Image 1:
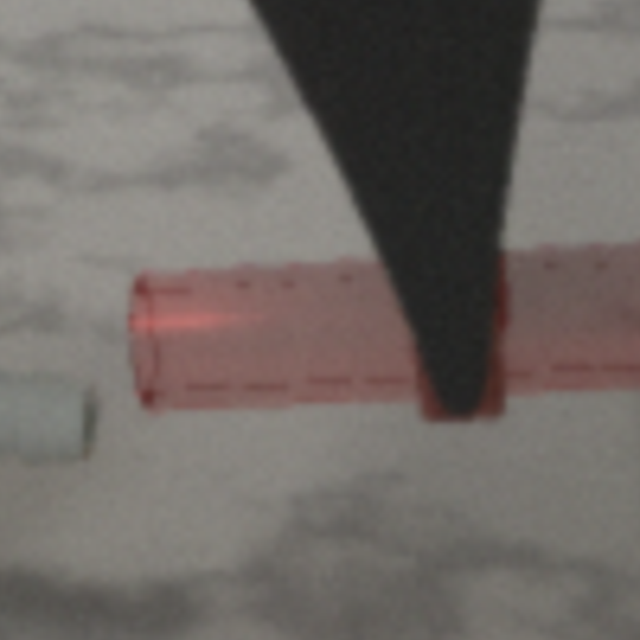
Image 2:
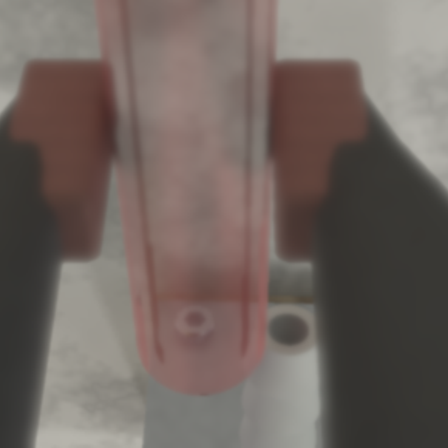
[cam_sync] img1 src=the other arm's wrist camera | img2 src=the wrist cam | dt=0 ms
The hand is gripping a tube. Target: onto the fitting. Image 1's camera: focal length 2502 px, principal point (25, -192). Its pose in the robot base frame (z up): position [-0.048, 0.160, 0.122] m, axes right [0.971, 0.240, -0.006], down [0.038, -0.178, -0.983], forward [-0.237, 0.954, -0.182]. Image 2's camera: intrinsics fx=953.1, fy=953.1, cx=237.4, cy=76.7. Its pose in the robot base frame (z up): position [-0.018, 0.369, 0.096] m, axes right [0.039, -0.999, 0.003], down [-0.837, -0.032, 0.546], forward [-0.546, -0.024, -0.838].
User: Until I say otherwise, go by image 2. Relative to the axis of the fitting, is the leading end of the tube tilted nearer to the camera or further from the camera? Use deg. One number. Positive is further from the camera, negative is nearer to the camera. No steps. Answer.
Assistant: 8
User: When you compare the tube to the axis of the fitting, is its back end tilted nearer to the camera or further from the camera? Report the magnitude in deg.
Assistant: nearer, 8°
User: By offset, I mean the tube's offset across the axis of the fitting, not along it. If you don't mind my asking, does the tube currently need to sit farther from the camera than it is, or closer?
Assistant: farther
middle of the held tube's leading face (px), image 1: (142, 342)
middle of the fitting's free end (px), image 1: (90, 422)
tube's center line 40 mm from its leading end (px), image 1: (595, 316)
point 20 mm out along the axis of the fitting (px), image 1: (318, 445)
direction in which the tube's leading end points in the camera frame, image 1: [-0.97, 0.10, 0.22]
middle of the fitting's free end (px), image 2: (288, 329)
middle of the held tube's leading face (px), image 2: (201, 339)
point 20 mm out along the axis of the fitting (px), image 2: (303, 174)
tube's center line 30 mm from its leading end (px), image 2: (191, 108)
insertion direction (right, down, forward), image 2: [-0.04, 0.84, 0.55]
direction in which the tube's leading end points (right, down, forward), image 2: [0.00, 0.75, 0.66]
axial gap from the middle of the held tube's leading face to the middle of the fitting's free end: 3.0 mm
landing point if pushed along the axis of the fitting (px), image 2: (200, 359)
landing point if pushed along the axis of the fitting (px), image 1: (110, 339)
